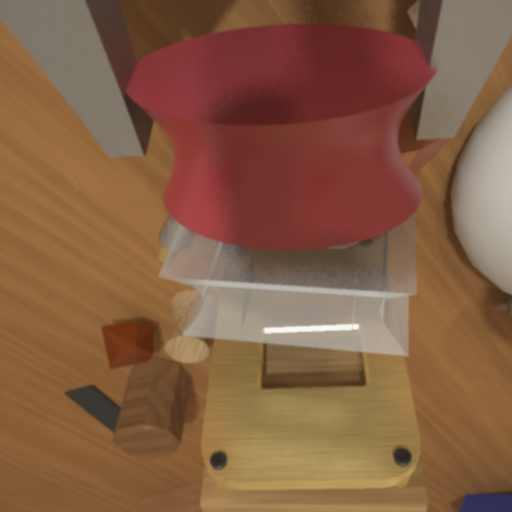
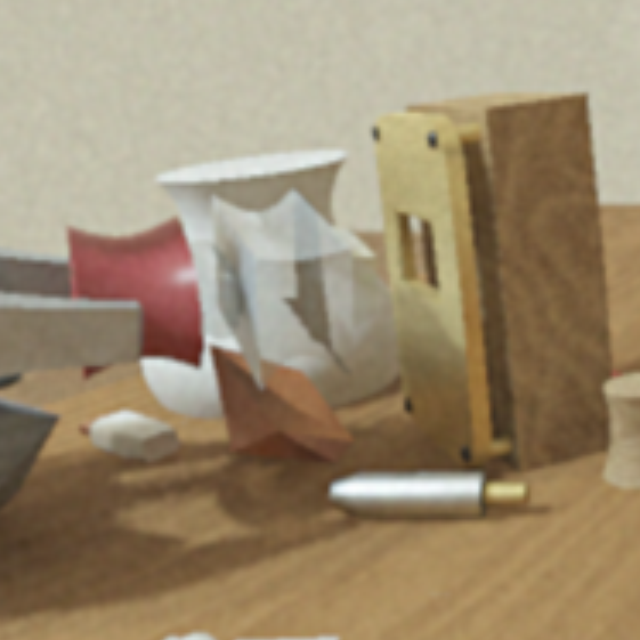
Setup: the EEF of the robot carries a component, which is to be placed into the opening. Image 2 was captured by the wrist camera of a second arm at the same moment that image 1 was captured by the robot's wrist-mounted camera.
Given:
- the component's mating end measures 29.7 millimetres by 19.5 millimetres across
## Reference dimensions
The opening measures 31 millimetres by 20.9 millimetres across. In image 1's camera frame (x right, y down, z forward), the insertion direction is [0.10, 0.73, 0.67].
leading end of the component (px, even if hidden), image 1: (302, 318)
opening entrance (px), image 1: (312, 355)
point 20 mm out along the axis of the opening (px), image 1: (309, 312)
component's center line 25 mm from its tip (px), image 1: (295, 259)
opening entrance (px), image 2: (416, 255)
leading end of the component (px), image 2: (362, 270)
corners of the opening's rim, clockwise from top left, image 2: (394, 212), (431, 224), (440, 302), (402, 282)
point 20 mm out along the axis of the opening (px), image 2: (346, 267)
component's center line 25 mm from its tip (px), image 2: (271, 281)
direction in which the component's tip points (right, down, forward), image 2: [0.97, -0.07, 0.23]
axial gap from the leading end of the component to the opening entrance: 16.2 mm
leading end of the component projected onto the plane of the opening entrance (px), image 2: (419, 260)
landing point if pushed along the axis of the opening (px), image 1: (305, 352)
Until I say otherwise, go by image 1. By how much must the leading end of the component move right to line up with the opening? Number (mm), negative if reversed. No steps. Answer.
2.0
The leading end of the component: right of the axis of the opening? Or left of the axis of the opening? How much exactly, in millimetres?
2.0 mm left
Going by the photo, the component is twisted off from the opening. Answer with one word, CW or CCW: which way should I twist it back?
CCW
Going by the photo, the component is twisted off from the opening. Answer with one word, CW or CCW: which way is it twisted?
CW
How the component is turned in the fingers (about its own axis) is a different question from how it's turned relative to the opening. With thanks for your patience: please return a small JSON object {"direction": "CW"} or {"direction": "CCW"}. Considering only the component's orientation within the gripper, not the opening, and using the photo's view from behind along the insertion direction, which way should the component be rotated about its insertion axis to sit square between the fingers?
{"direction": "CCW"}
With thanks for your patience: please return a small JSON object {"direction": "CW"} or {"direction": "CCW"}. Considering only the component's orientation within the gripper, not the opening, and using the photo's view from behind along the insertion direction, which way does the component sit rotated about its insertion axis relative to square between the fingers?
{"direction": "CW"}
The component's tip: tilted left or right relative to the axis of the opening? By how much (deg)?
1° right
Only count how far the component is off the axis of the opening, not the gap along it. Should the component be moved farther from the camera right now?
No
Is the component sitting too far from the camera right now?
Yes
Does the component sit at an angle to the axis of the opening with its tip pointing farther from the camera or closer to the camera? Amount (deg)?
3° farther
